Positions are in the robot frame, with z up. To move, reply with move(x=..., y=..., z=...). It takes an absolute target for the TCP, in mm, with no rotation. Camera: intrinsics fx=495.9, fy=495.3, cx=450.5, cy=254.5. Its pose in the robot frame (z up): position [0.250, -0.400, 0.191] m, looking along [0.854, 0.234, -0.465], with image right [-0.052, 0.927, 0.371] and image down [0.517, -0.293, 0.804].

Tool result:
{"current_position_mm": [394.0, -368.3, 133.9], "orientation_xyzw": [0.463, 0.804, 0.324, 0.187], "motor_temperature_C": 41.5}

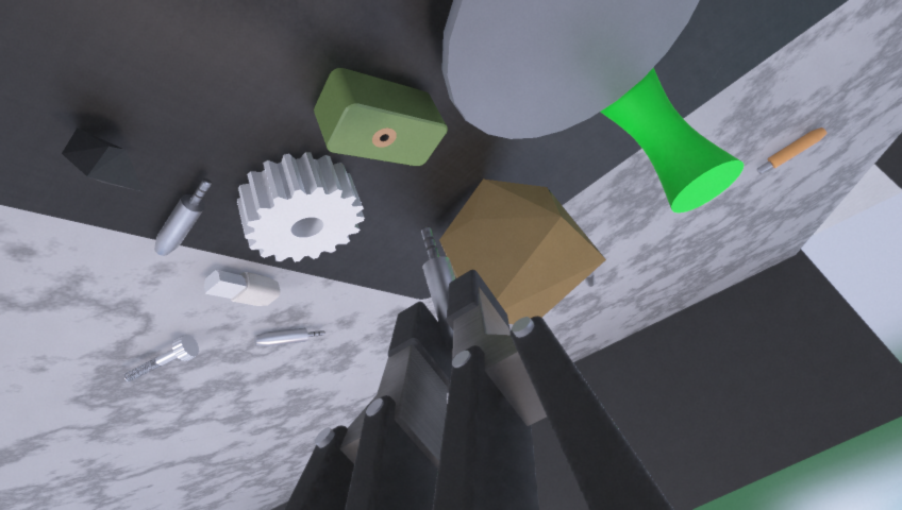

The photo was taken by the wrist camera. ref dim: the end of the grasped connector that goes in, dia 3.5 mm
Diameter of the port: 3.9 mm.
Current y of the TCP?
-368.3 mm
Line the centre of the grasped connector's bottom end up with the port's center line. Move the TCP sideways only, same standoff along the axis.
move(x=393.4, y=-368.7, z=133.9)
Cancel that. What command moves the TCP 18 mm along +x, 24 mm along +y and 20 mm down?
move(x=412.0, y=-344.3, z=113.9)
